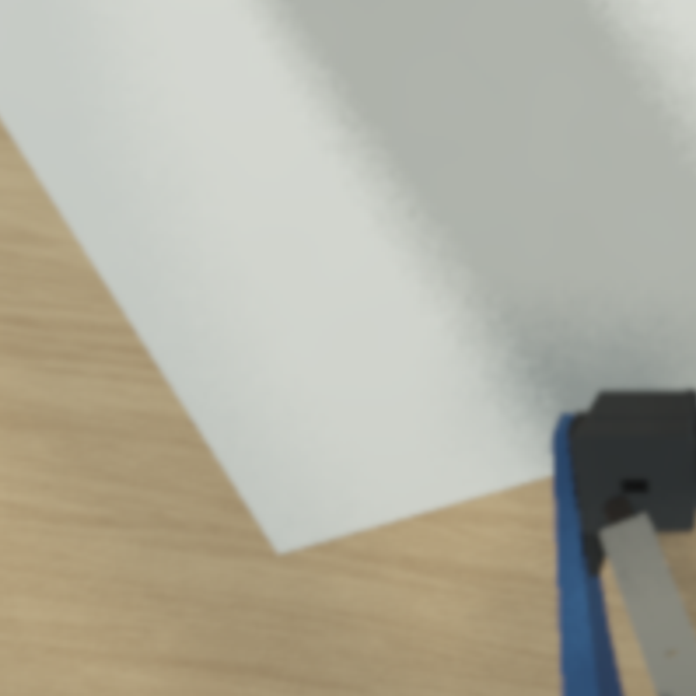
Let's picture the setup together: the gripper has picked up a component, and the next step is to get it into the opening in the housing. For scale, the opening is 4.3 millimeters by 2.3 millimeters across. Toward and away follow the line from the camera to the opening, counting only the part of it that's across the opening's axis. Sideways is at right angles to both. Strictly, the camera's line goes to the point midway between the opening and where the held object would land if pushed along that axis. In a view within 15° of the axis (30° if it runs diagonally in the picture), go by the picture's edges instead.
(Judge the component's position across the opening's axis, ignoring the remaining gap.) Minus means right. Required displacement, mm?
-2 mm
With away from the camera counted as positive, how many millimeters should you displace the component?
-2 mm
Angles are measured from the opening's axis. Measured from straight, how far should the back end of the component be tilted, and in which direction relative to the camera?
6°, toward the camera
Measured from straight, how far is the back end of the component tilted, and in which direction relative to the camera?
6°, away from the camera
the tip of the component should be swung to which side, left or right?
right
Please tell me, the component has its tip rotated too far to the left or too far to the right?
Too far to the left.
